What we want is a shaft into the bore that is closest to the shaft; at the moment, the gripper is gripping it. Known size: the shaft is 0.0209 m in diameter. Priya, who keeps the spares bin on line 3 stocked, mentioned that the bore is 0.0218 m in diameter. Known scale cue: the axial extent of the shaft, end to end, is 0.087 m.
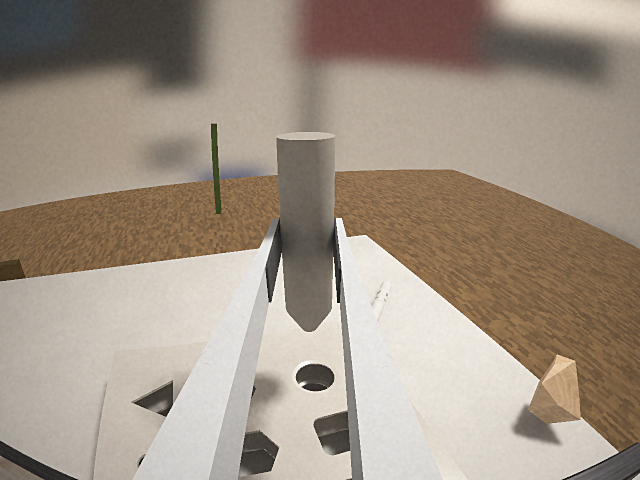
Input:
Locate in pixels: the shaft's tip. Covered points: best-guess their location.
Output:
(309, 326)
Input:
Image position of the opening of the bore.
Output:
(315, 375)
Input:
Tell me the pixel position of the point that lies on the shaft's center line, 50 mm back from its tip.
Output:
(307, 230)
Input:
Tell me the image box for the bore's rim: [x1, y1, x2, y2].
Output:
[295, 362, 334, 390]
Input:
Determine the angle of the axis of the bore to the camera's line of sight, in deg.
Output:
42°
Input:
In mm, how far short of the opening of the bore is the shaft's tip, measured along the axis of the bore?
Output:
40 mm
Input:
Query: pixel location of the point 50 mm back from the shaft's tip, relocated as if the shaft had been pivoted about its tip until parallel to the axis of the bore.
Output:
(311, 228)
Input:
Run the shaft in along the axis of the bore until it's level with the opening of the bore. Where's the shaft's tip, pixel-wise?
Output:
(308, 381)
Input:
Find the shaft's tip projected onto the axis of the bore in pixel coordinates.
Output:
(316, 320)
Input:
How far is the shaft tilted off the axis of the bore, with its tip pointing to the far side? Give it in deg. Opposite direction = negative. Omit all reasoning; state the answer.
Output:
3
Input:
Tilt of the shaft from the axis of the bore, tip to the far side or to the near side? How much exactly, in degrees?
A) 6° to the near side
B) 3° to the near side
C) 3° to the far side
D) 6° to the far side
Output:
C
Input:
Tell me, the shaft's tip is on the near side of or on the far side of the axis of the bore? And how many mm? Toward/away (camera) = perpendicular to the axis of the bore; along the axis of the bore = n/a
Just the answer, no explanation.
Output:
Near side, 5 mm
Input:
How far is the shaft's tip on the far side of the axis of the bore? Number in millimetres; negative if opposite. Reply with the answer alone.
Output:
-5
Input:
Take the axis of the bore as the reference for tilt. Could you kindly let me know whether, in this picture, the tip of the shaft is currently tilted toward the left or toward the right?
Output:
The tip is tilted toward the right.
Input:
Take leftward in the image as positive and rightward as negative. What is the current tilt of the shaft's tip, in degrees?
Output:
-2°
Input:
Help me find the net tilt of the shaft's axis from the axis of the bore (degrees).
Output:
3°
